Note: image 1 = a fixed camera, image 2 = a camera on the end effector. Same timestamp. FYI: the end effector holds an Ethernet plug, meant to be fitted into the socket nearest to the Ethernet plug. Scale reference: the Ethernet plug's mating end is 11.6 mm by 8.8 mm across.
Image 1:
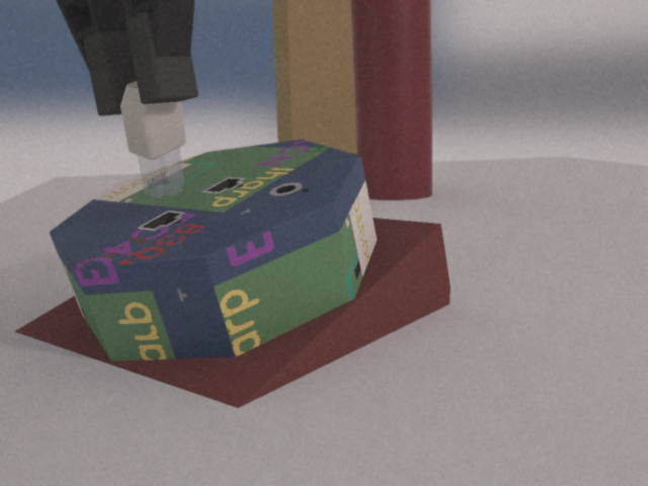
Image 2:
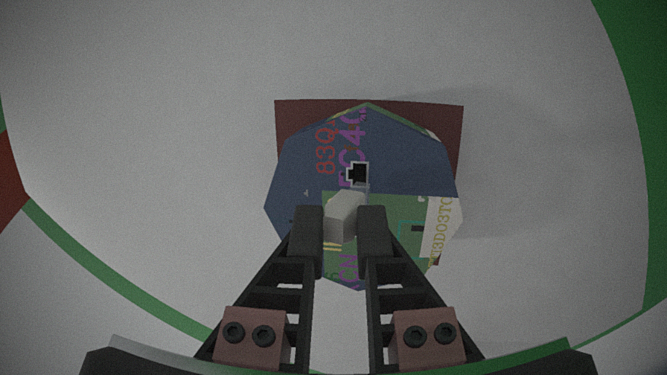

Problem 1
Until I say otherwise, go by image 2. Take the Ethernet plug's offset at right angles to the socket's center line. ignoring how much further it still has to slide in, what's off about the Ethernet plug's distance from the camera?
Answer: it's too far
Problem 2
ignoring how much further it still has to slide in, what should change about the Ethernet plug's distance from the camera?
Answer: make it closer
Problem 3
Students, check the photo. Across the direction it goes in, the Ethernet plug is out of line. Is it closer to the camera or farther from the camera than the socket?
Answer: Farther
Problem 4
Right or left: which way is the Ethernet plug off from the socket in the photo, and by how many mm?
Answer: Right, 3.2 mm
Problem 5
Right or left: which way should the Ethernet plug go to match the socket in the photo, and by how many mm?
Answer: Left, 3.2 mm
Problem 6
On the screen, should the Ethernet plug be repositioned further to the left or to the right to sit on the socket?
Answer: It should be repositioned further to the left.
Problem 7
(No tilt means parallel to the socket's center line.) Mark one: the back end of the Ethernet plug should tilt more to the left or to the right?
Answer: right
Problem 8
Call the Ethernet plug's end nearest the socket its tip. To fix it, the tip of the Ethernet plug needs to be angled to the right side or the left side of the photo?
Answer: It needs to be angled to the left side.
